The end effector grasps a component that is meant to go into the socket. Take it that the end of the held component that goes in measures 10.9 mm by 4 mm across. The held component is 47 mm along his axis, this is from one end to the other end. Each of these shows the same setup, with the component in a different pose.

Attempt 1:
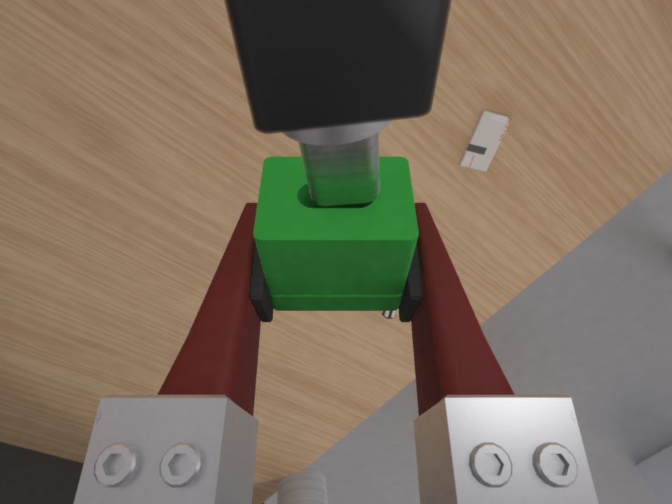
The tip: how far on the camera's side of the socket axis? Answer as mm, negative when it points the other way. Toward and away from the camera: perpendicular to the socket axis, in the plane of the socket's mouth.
0.6
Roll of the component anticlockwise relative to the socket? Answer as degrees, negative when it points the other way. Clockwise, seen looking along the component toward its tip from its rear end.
2
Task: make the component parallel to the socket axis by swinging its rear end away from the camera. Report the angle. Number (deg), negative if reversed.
1
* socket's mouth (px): [335, 195]
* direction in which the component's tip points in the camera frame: [0.10, 0.55, 0.83]

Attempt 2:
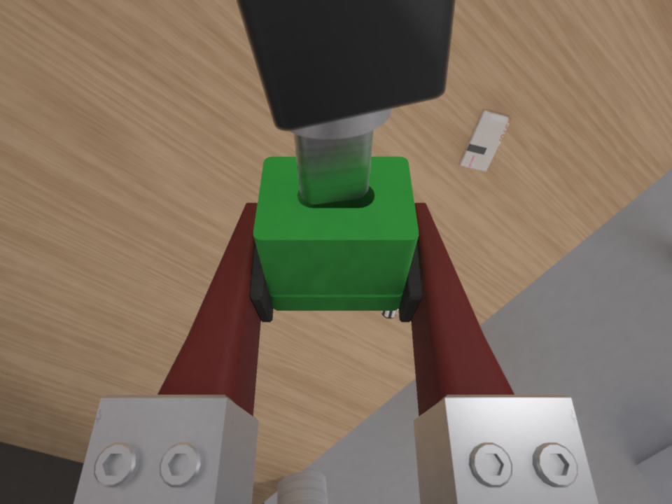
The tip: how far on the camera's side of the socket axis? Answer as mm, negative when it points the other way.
0.0
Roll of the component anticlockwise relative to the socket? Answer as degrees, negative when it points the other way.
10
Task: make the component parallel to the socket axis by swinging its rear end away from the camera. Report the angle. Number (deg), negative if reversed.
0
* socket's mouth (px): [335, 195]
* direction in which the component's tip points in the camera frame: [0.00, 0.57, 0.82]
